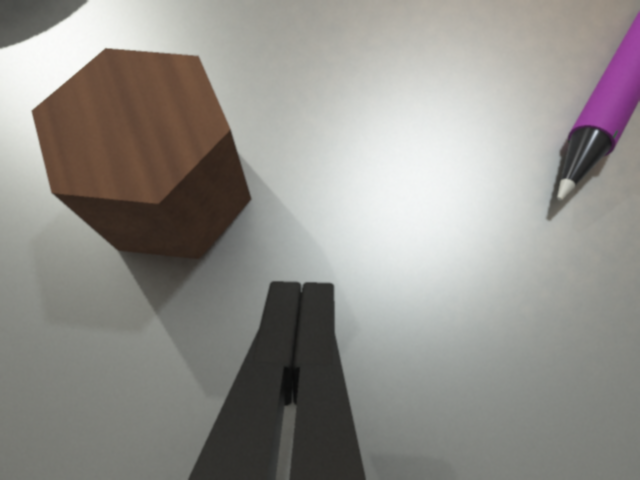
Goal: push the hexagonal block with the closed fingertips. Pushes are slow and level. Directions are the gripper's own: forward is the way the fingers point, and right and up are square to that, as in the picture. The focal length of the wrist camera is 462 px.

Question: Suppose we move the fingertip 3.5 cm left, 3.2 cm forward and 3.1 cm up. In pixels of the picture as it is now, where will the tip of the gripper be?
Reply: (194, 155)

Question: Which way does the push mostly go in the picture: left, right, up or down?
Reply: up

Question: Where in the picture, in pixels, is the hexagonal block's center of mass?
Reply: (155, 160)

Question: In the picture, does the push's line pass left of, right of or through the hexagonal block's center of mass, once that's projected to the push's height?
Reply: Right of it

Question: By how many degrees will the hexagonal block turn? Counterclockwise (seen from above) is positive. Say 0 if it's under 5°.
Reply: 8

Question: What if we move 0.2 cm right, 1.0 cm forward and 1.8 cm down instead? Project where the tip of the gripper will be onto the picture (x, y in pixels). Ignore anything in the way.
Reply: (308, 332)

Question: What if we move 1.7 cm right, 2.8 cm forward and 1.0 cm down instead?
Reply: (358, 280)

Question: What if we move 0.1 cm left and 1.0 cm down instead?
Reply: (299, 330)

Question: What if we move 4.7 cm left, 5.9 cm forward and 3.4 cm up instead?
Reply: (182, 126)
